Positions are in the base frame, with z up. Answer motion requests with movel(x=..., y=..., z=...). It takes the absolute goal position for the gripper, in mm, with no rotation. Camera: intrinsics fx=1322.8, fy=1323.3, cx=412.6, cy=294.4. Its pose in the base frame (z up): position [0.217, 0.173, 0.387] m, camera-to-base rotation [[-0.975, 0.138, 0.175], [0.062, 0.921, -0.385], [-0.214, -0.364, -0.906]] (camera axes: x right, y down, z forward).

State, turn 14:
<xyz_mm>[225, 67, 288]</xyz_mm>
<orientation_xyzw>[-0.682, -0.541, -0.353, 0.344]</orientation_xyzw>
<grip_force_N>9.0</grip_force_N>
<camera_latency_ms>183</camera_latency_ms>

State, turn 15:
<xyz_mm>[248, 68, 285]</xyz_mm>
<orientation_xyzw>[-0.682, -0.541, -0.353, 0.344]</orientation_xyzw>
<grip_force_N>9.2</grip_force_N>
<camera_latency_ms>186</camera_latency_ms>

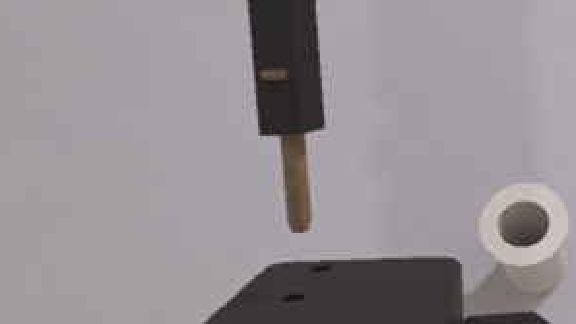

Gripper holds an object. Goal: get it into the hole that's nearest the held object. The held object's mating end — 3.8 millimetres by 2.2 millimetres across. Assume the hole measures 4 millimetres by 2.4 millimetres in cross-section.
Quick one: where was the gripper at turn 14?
[225, 67, 288]
